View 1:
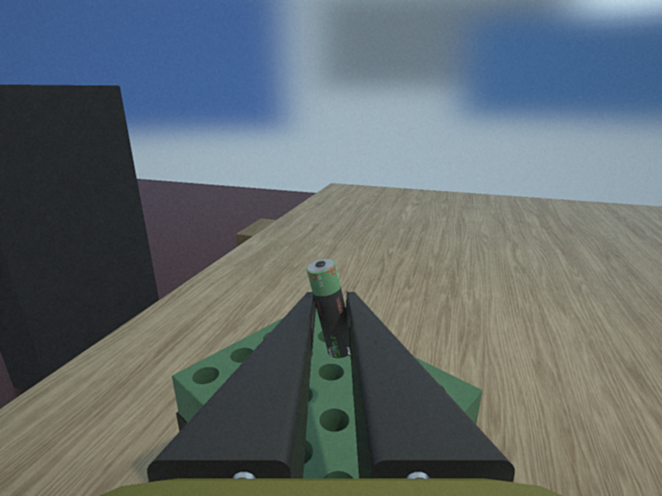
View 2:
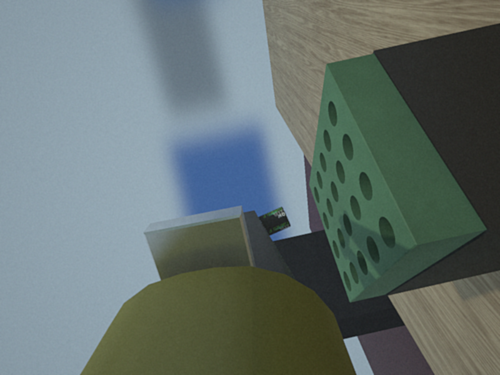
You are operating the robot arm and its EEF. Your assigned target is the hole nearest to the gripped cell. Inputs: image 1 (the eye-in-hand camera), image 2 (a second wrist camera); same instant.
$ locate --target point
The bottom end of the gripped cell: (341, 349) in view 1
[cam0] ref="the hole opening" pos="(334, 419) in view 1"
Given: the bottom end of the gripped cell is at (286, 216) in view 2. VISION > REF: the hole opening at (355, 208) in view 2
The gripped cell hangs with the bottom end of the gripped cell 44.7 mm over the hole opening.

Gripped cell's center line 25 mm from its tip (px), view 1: (331, 309)
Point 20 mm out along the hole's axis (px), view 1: (334, 391)
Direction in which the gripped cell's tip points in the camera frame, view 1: [0.21, 0.90, 0.38]
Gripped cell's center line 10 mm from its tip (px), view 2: (272, 222)
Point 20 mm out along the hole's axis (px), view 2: (325, 214)
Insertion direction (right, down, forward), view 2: [0.98, -0.22, 0.01]
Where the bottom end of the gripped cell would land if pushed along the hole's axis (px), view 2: (352, 201)
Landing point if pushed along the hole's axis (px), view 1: (340, 415)

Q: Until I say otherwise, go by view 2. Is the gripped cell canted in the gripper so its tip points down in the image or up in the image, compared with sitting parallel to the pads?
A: Up

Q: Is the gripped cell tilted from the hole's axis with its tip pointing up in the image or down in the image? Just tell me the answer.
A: Up

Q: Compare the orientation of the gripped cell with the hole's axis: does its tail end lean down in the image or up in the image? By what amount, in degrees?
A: 11° down

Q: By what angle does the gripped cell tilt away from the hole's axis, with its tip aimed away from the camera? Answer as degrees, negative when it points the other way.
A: -4

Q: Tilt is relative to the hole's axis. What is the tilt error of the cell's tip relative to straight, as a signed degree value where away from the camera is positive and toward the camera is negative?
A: -4°
